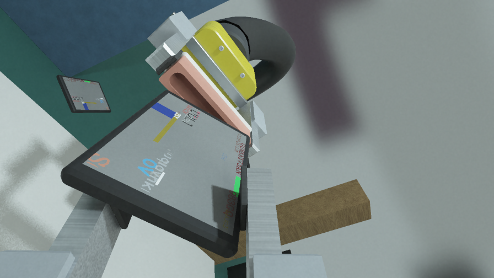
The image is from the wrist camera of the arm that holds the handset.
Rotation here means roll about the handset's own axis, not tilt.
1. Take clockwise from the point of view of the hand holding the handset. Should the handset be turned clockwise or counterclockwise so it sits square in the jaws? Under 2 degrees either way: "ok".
Counterclockwise
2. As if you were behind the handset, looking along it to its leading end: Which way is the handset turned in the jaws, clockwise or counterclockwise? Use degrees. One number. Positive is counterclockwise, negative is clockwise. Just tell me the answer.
-28.5
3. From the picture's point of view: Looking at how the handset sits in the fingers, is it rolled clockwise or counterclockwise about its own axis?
Clockwise
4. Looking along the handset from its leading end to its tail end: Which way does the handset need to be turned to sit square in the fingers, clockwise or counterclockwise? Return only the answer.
Clockwise
